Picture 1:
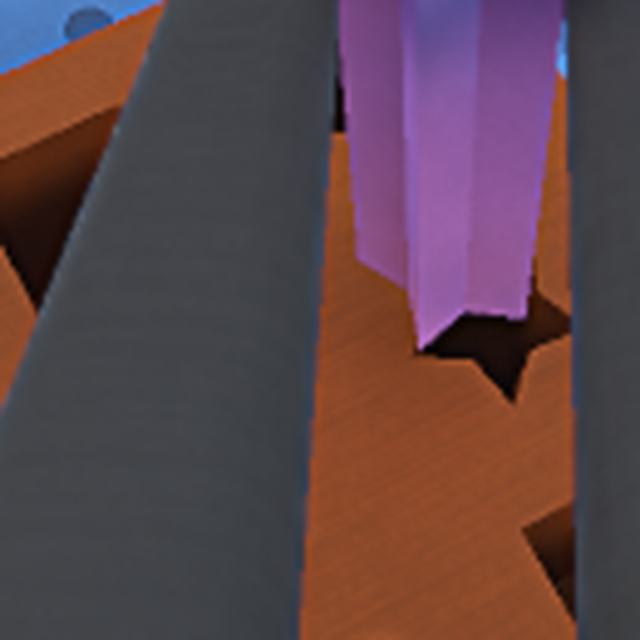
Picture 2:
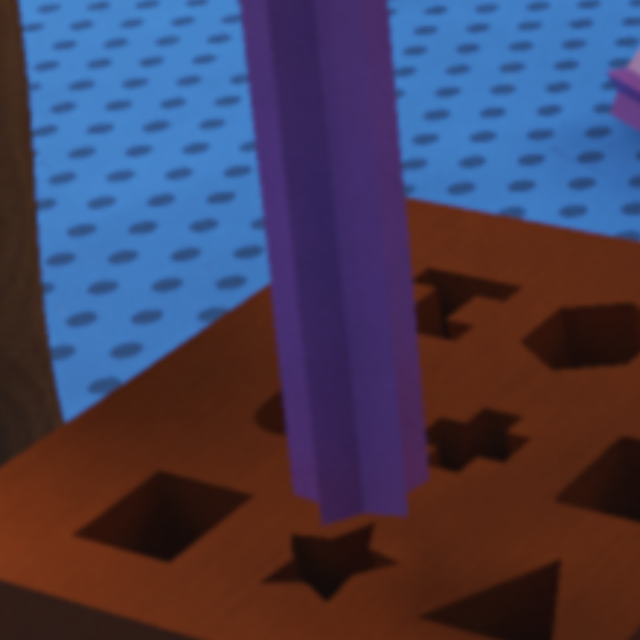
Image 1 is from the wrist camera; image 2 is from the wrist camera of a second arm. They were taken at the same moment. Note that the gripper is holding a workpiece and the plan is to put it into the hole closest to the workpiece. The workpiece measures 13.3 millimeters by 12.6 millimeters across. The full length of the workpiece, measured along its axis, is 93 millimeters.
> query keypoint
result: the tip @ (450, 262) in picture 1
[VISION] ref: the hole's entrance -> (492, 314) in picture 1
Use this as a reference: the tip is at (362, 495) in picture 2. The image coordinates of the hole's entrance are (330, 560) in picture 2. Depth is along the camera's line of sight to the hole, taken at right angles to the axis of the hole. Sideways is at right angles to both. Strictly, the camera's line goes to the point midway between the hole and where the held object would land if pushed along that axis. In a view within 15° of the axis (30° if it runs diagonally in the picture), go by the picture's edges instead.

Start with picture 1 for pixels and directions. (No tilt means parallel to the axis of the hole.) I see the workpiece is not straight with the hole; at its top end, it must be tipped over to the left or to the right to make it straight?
It must be tipped to the right.
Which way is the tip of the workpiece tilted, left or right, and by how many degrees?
Right, 5 degrees
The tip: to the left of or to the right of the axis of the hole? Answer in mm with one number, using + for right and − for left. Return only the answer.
-4.4
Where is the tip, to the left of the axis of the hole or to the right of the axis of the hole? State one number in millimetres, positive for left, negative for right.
+4.4
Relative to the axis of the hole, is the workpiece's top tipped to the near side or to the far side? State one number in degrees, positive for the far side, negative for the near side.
-6
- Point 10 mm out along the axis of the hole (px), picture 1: (511, 270)
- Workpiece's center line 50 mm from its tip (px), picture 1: (456, 30)
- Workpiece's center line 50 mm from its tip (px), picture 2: (314, 6)
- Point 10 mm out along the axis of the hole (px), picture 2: (312, 477)
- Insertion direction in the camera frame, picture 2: [0.05, 0.86, 0.50]
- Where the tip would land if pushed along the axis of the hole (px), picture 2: (374, 552)
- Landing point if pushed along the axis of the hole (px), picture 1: (439, 292)
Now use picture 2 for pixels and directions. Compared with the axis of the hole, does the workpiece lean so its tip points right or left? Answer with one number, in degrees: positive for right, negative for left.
-5
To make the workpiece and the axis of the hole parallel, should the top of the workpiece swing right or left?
Left
